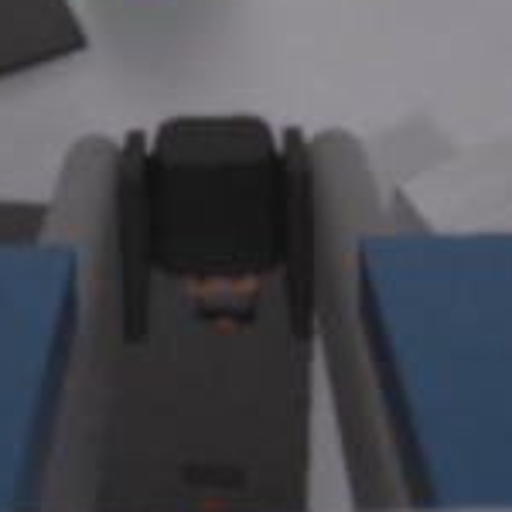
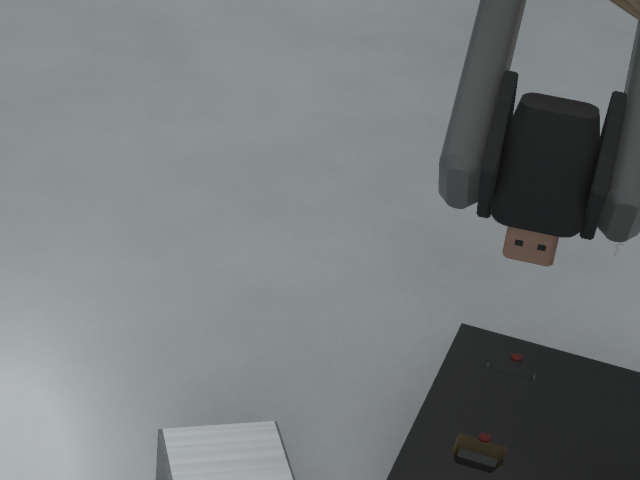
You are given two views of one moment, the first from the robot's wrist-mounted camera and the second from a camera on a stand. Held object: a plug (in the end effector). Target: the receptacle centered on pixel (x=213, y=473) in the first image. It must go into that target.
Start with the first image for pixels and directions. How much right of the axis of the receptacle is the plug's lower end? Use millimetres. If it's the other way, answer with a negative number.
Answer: 1.3

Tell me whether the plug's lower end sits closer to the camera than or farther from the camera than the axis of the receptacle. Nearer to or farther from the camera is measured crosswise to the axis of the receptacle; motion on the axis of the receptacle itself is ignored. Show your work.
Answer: The first image: tip at (218, 286), receptacle at (213, 473)
The second image: tip at (527, 259), receptacle at (511, 371)
Let g be the gap along the axis, d the offset away from the first image's camera, and s the offset to the right in the first image
s ≈ 1.3 mm
In the first image it looks 20.5 mm out along the axis: 0.44 g + 0.9 d - 0.01 s = 20.5
In the second image it looks 18.1 mm out along the axis: 0.82 g - 0.57 d = 18.1
Solving: g = 28.3 mm, d = 9.0 mm
Final answer: farther
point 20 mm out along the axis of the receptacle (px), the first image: (210, 394)
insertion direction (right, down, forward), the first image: [0.02, 0.66, 0.75]
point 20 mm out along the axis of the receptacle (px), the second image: (531, 276)
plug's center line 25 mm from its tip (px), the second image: (557, 119)
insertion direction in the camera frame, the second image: [-0.10, 0.86, 0.50]
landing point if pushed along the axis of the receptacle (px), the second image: (497, 398)
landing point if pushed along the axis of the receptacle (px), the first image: (221, 406)

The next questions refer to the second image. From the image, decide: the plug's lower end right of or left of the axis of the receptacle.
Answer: left

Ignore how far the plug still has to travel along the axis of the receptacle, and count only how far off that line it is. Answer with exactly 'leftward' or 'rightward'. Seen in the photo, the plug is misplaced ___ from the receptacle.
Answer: leftward
